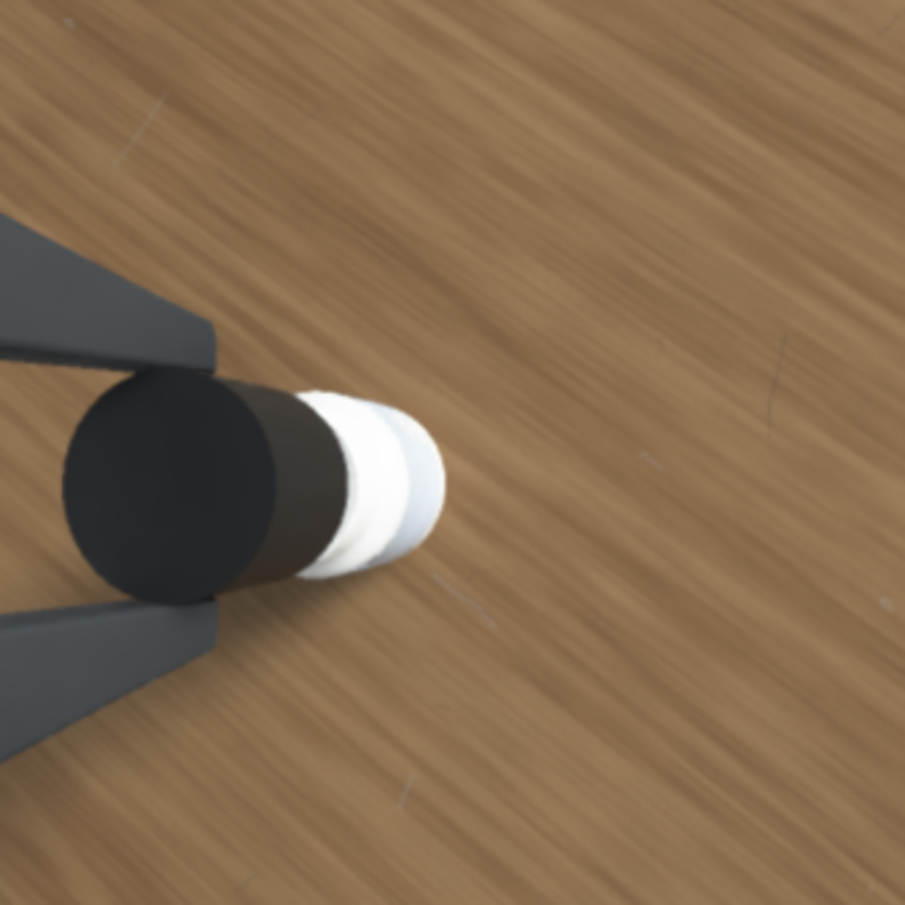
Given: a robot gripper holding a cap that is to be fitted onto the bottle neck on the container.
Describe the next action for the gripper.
It's lined up and straight, so slide it straight on.

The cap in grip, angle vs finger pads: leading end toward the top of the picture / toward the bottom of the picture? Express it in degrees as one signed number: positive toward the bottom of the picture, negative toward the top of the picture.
0

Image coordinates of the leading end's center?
[256, 485]

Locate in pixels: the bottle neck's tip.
[284, 485]

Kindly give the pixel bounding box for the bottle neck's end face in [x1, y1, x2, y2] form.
[213, 407, 358, 562]

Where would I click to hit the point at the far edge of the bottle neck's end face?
[213, 485]

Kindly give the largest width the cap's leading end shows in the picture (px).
197

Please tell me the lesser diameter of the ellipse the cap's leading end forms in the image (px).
181

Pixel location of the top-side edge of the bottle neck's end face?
[284, 407]

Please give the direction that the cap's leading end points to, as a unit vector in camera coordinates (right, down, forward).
[0.29, 0.01, 0.96]

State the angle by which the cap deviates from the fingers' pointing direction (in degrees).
20

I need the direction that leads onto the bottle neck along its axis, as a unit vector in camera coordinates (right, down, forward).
[0.29, 0.01, 0.96]

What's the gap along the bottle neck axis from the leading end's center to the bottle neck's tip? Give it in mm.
11.2 mm

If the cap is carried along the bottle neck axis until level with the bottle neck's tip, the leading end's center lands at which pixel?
[284, 485]

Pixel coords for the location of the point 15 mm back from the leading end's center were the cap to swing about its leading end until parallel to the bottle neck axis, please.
[211, 485]
